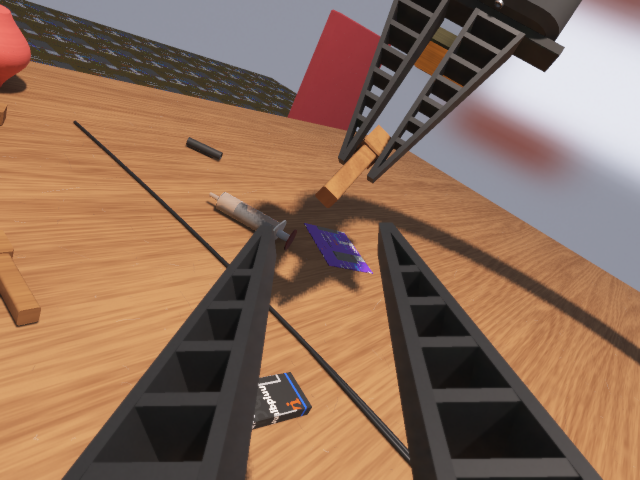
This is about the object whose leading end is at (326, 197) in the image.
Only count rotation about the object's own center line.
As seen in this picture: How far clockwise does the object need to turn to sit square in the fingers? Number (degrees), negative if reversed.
-17

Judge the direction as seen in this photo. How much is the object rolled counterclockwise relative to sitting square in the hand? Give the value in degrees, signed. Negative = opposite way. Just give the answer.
-17
